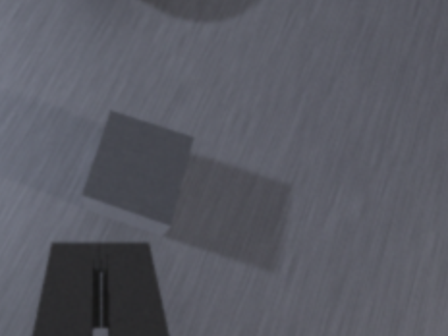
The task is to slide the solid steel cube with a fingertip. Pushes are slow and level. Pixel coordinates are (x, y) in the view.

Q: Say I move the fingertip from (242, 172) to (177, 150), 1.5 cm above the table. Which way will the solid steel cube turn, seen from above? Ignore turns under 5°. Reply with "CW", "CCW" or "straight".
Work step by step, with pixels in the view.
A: In the view, it goes mostly left.
The center of mass is at (136, 174).
The push's line passes above the center of mass.
Pushing left, above the center of mass, turns it counterclockwise.
Answer: CCW
